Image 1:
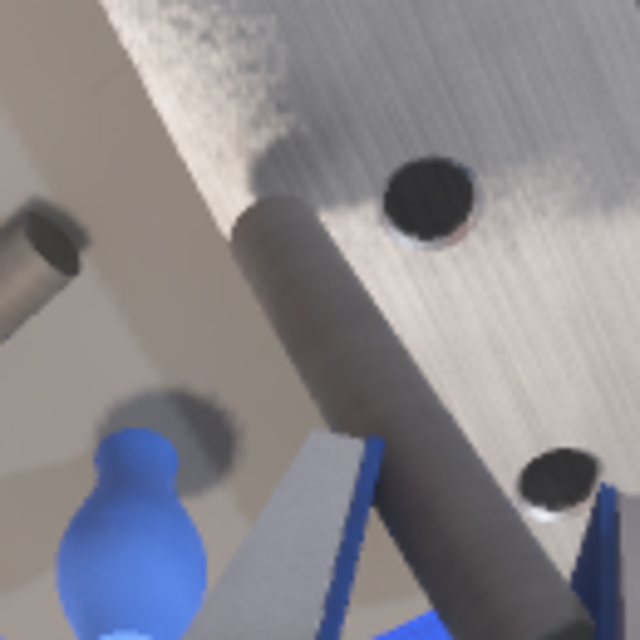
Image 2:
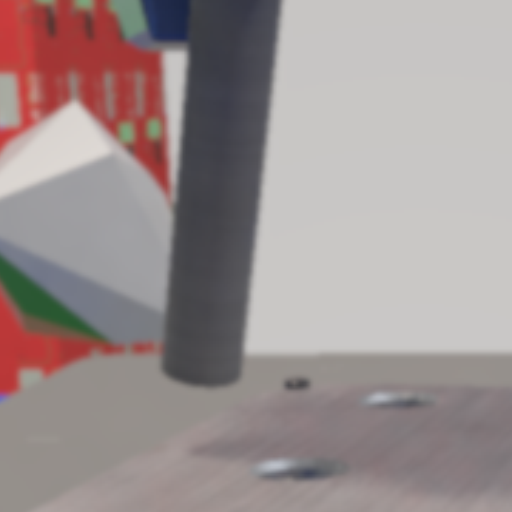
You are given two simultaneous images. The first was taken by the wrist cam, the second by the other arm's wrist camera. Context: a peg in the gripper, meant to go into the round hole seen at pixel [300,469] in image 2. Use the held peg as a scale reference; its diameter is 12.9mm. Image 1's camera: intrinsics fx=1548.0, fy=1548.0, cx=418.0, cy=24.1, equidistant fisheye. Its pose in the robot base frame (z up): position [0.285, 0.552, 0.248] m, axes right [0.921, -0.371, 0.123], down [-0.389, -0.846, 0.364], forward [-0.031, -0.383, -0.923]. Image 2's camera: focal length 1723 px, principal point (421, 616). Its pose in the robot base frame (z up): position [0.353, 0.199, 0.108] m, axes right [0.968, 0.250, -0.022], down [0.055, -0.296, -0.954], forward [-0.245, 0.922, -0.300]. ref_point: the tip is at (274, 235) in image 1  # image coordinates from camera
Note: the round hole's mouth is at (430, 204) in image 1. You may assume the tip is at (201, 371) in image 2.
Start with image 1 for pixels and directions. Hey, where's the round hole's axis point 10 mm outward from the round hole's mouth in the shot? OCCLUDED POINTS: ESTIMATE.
(439, 238)
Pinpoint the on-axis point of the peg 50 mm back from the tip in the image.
(416, 465)
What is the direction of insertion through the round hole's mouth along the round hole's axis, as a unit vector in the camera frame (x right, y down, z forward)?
[-0.12, -0.36, 0.92]
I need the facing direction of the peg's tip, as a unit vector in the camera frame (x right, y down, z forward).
[-0.39, -0.41, 0.83]
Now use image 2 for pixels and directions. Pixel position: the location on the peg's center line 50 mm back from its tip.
(232, 52)
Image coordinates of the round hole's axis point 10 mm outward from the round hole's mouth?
(298, 404)
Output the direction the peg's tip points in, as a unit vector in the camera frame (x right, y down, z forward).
[-0.15, 0.85, 0.50]
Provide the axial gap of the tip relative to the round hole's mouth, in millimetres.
12.7 mm
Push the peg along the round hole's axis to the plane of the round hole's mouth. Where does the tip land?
(205, 449)
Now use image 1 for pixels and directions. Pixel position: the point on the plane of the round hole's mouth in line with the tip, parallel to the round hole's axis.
(270, 192)
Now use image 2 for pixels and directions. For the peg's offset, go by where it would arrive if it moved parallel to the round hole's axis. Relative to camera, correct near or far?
Near
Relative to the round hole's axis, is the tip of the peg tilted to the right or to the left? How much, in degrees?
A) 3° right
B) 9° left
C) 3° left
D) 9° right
B
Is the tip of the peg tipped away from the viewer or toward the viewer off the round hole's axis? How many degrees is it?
Away, 14°
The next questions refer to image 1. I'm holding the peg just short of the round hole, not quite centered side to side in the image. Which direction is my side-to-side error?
Leftward.
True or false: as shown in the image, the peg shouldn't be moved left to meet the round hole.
True
